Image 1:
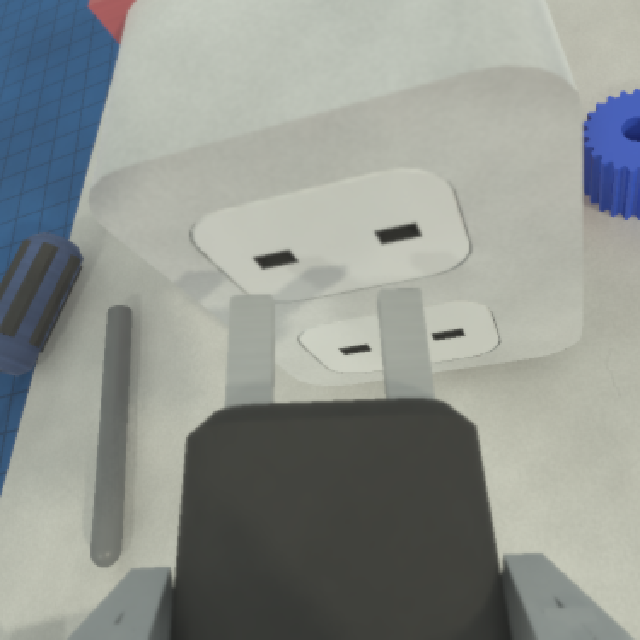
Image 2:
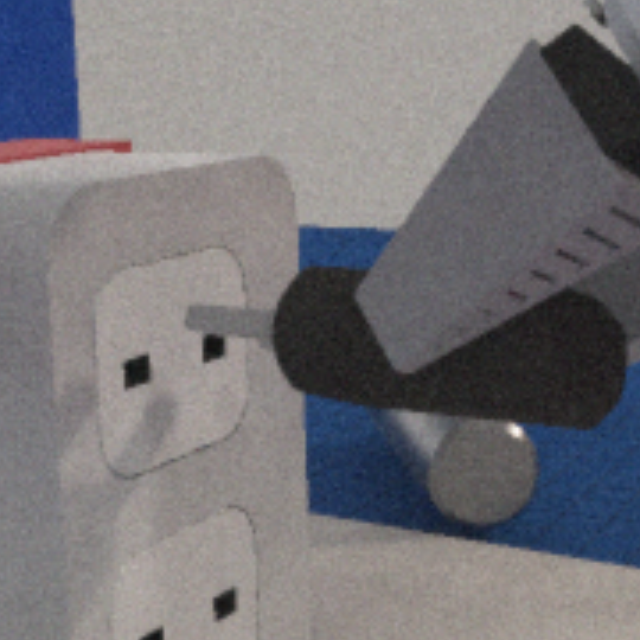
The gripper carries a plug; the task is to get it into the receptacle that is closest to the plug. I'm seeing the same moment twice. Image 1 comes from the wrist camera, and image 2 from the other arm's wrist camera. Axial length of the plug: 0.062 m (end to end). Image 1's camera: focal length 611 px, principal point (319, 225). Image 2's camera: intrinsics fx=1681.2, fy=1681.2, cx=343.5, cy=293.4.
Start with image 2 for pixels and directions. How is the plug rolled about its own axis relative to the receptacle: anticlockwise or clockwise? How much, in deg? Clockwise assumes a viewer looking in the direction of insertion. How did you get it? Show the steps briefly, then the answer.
Across its tip, its midline runs from (231, 340) to (234, 316)
Matched to the receptacle, that would run from (233, 340) to (232, 316)
So it's rolled about 19° clockwise
Final answer: 19° clockwise

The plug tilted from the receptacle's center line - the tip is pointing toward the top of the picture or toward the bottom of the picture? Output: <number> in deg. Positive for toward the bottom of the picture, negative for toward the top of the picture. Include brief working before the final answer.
Tip at (233, 328)
50 mm back along its center line: (510, 352)
If it were straight, that would be at (510, 352)
The difference has a component of 0.0 px toward the bottom of the picture
At about 6.68 px/mm, that's 0.0 / 6.68 = 0.0 mm
Its rear end leans asin(0.0 / 50) = 0° that way
Final answer: 0

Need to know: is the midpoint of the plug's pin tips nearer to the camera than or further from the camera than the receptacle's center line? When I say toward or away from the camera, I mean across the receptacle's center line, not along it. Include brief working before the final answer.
Image 2: tip at (233, 328), receptacle at (176, 358)
Image 1: tip at (325, 296), receptacle at (335, 247)
Let g be the gap along the axis, d the offset away from image 2's camera, and s the offset downward in image 2
s ≈ -5.8 mm
In image 2 it looks 8.7 mm out along the axis: 0.81 g + 0.58 d + 0.01 s = 8.7
In image 1 it looks -1.8 mm across the axis (right is positive): 1.0 d + 0.06 s = -1.8
Solving: g = 11.9 mm, d = -1.5 mm
Final answer: nearer

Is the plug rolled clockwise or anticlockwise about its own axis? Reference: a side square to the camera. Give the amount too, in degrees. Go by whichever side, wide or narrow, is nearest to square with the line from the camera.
6° clockwise
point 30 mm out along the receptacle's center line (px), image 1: (344, 427)
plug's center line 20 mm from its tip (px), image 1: (331, 431)
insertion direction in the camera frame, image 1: [-0.03, -0.84, 0.54]
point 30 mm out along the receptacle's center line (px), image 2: (329, 373)
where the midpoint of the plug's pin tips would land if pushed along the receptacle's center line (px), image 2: (175, 323)
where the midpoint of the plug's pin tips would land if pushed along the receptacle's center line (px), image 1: (322, 230)
